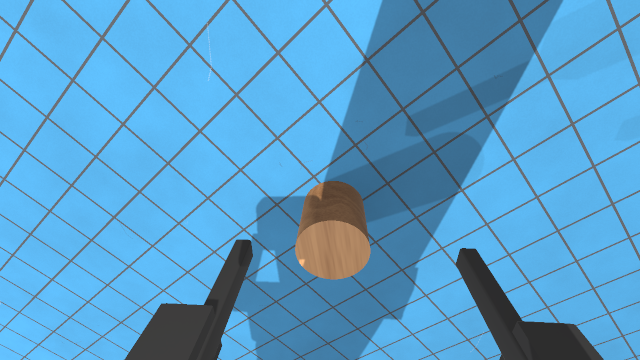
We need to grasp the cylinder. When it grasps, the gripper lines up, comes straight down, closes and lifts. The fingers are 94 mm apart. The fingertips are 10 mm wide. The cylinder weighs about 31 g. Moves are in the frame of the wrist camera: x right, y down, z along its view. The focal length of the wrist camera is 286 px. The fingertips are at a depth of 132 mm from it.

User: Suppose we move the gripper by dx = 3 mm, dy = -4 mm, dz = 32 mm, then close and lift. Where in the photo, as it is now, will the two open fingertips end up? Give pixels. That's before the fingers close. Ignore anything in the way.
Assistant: (270, 228) and (435, 234)

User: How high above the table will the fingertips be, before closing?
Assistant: 26 mm

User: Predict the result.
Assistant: It's held firmly, and lifts cleanly.

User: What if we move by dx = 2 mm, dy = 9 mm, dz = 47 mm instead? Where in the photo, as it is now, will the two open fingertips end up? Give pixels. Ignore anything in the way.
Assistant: (273, 244) and (424, 250)

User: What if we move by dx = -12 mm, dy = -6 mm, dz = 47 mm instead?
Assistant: (251, 220) and (401, 226)

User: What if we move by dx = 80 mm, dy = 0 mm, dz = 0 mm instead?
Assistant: (423, 248) and (634, 256)

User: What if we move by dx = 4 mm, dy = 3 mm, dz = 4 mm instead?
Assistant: (263, 251) and (462, 259)
